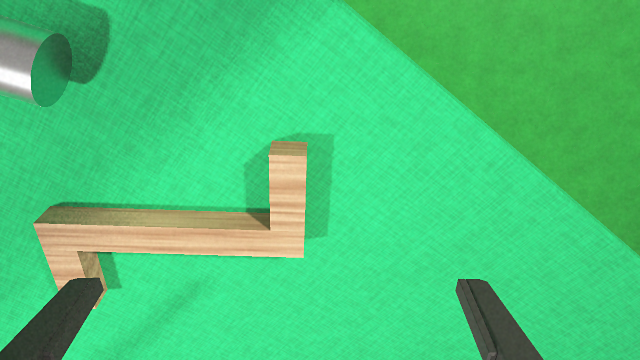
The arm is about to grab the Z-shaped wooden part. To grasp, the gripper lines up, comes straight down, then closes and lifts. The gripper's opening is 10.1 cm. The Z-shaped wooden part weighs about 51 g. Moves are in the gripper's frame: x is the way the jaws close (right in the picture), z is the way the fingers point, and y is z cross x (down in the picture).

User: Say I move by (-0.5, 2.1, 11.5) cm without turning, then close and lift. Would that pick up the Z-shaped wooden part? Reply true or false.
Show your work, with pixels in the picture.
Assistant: Open fingertips: (198, 160) and (380, 161)
Their height above the table: 0.5 cm
Way in: clear.
The fingers overlap it by 1.3 cm from their tips.
Width at the pads: 1.9 cm
Once gripped, the pads press on it head-on.
Weight: about 51 g
Center of mass: (176, 231), 8.4 cm horizontally from the middle of where it's gripped
The pads can hold that.
Answer: true

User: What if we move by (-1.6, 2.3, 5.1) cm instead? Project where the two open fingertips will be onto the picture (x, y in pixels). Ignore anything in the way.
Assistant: (132, 234) and (372, 235)
